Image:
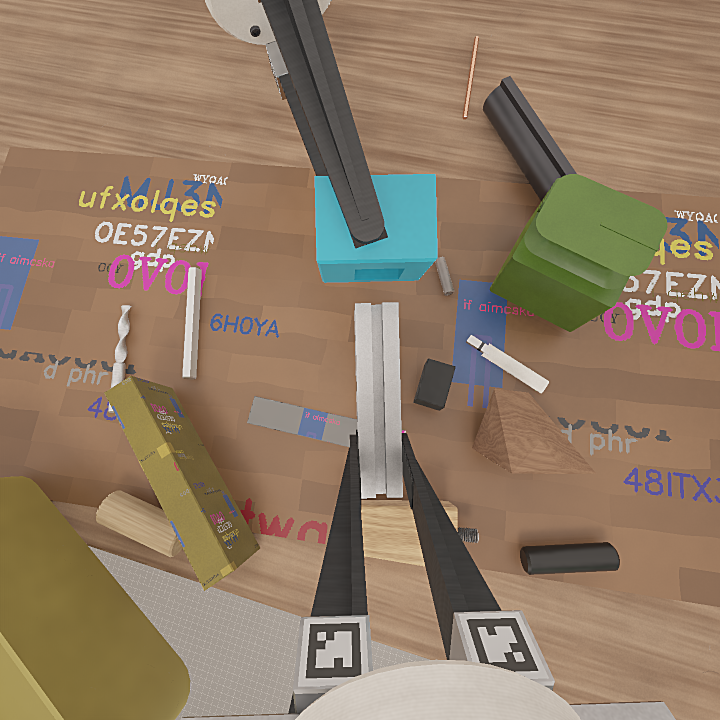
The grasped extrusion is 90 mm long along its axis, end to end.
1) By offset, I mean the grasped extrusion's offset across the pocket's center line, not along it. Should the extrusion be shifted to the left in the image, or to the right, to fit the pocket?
It should be shifted to the right.
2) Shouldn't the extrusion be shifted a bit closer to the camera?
Yes
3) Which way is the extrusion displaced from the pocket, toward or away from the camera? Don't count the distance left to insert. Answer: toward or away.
away
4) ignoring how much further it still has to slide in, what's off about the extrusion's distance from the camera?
it's too far
